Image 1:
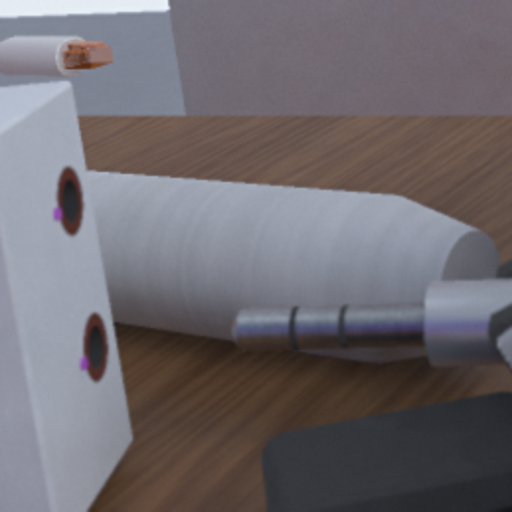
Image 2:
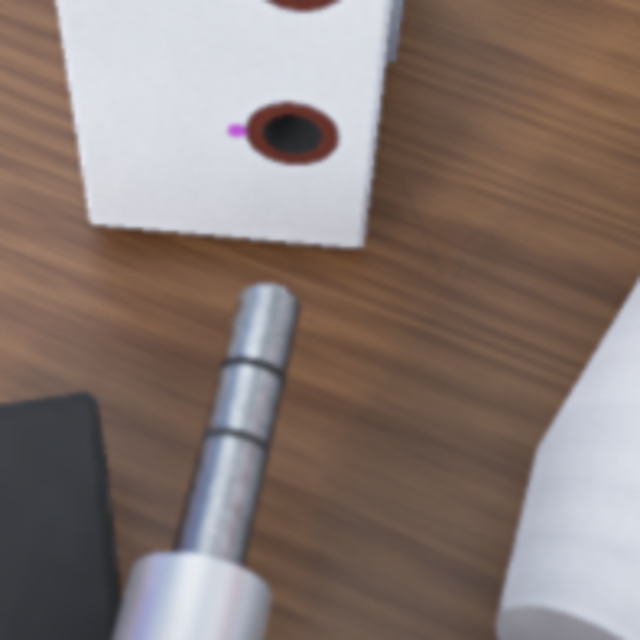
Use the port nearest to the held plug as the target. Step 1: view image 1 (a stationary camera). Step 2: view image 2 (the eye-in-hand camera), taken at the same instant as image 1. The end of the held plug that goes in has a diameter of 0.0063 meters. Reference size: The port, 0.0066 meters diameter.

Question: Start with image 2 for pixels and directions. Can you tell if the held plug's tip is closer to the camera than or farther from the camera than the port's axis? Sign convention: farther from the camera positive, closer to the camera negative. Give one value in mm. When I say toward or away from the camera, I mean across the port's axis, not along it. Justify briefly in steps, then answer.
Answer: Image 2: leading end at (271, 296), port at (292, 134)
Image 1: leading end at (237, 329), port at (95, 347)
Let g be the gap along the axis, d the offset away from image 2's camera, and s the offset to the right in image 2
s ≈ -0.1 mm
In image 2 it looks 16.0 mm out along the axis: 0.75 g + 0.66 d = 16.0
In image 1 it looks -0.9 mm across the axis (down is positive): 0.95 d - 0.32 s = -0.9
Solving: g = 22.2 mm, d = -1.0 mm
Answer: -1.0
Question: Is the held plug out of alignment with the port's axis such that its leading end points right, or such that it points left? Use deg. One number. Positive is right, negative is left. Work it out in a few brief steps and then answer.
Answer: Leading end at (271, 296)
30 mm back along its center line: (202, 584)
If it were straight, that would be at (235, 587)
The difference has a component of 33.1 px left
At about 11.84 px/mm, that's 33.1 / 11.84 = 2.8 mm
Its rear end leans asin(2.8 / 30) = 5° that way, so its leading end points right
Answer: 5
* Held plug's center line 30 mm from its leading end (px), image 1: (433, 324)
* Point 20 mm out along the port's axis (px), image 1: (224, 337)
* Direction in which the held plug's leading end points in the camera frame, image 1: [-0.98, 0.07, 0.20]
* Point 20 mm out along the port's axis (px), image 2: (273, 284)
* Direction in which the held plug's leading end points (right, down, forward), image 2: [0.16, -0.79, 0.59]
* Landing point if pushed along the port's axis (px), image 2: (292, 128)
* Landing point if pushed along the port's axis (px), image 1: (94, 341)
